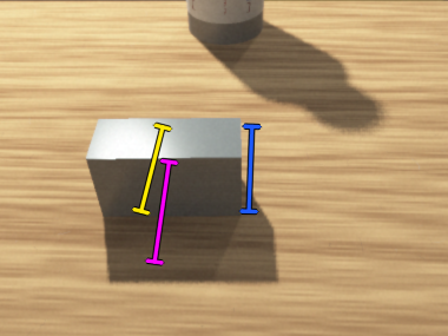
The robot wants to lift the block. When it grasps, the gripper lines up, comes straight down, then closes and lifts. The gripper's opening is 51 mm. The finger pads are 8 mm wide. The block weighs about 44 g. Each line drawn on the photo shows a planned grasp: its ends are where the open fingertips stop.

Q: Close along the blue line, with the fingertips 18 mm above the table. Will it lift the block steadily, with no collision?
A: No.
